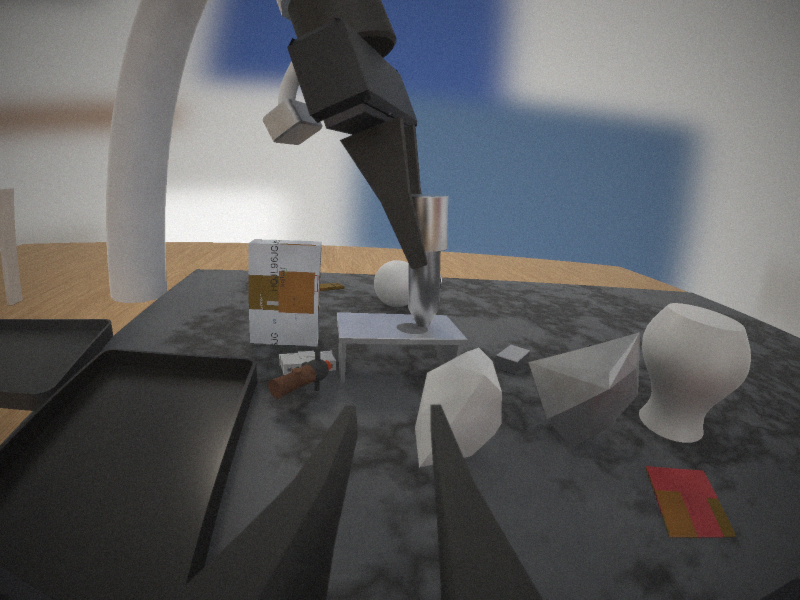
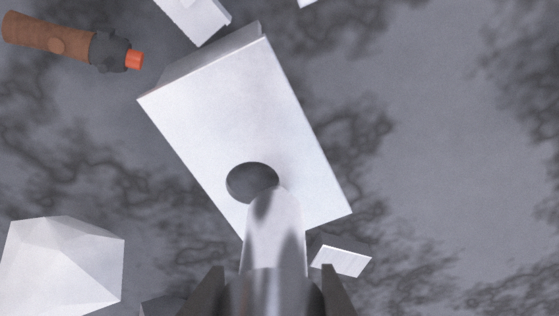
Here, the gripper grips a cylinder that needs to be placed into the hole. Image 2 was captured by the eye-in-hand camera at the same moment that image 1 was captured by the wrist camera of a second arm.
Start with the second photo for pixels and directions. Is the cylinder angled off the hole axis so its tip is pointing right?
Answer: Yes

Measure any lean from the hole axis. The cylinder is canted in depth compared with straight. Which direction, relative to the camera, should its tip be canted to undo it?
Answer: Toward the camera

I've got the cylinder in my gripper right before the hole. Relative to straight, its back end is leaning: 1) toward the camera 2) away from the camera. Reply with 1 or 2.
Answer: 1

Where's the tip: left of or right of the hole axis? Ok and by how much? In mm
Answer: Right, 9.9 mm

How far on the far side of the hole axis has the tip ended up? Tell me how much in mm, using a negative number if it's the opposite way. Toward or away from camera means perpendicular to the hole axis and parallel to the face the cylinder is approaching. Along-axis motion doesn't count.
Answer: 5.8
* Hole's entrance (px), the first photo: (412, 328)
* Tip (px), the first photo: (423, 324)
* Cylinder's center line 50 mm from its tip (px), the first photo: (424, 258)
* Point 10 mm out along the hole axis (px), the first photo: (413, 315)
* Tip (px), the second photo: (276, 194)
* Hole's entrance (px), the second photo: (252, 183)
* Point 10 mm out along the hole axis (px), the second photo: (252, 199)
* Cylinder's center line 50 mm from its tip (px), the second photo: (272, 285)
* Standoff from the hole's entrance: 0.6 mm
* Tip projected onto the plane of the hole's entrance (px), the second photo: (276, 194)
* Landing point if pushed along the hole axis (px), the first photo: (423, 325)

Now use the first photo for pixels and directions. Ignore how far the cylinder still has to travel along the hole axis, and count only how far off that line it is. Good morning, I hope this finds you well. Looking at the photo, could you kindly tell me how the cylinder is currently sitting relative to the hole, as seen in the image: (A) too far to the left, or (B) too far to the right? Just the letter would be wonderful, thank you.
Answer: B

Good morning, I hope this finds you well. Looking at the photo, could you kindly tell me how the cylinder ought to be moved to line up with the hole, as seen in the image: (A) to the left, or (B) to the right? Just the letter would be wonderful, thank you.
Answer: A

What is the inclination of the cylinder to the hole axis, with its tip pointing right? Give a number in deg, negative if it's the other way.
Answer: 5
